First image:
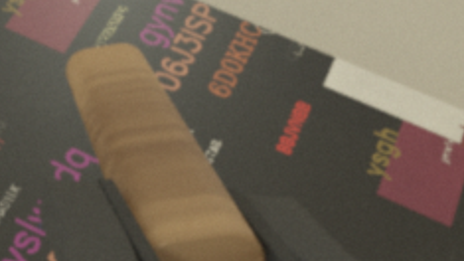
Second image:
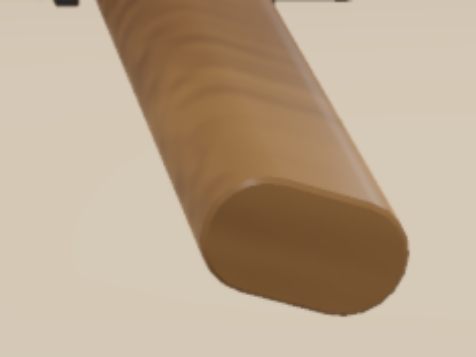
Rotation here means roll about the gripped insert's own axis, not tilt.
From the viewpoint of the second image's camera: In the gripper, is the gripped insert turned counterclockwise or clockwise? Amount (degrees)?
16 degrees clockwise
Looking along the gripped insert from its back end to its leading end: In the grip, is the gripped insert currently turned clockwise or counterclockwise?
Counterclockwise
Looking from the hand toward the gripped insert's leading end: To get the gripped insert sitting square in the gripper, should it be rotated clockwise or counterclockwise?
Clockwise
